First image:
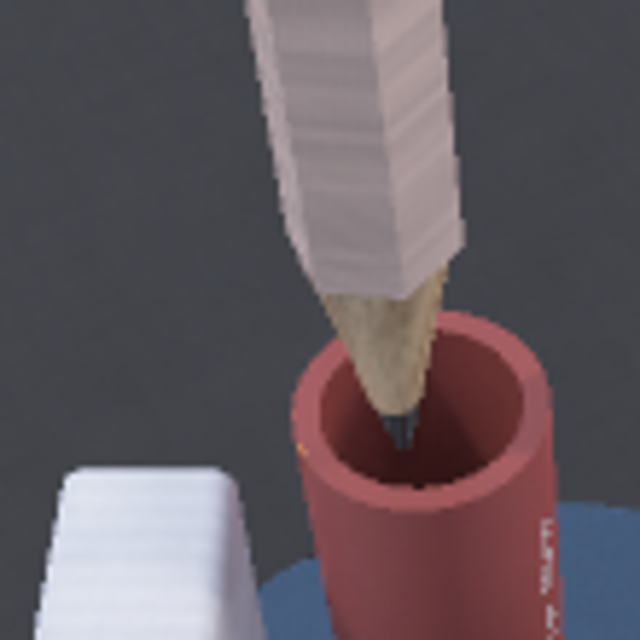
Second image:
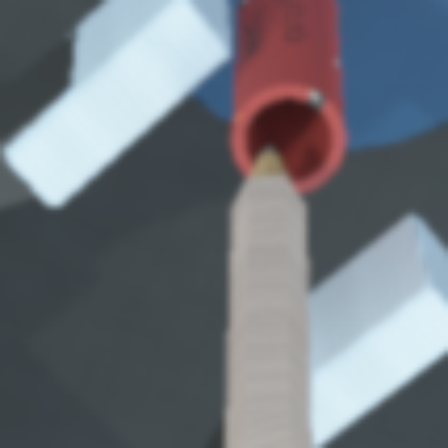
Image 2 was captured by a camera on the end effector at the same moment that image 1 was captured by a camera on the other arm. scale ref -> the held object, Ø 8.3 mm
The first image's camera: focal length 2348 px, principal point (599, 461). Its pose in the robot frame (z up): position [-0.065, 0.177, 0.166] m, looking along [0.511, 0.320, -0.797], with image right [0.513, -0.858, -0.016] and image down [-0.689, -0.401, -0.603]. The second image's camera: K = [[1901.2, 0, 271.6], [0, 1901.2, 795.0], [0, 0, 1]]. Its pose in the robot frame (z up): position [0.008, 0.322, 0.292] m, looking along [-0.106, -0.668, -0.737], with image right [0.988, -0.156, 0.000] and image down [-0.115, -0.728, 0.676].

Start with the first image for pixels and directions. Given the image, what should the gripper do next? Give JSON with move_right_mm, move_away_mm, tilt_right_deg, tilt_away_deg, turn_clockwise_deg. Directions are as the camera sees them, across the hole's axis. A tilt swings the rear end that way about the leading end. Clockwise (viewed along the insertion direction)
{"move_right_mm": 1.2, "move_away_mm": 2.3, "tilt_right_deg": 0, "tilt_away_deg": 0, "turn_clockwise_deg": 0}
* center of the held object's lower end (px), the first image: (402, 442)
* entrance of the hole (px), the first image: (421, 406)
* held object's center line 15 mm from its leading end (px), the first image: (376, 246)
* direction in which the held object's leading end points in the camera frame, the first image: [0.02, 0.61, 0.79]
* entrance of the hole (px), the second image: (288, 140)
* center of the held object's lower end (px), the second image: (268, 149)
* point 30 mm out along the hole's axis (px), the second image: (290, 257)
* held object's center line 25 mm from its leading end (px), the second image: (268, 244)
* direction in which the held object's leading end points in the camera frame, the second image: [0.00, -0.67, 0.74]
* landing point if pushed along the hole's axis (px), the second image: (268, 148)
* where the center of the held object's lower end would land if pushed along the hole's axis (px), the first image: (402, 444)

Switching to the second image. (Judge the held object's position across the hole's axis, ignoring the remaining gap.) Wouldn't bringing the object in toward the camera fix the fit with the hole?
Yes

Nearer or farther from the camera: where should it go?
nearer
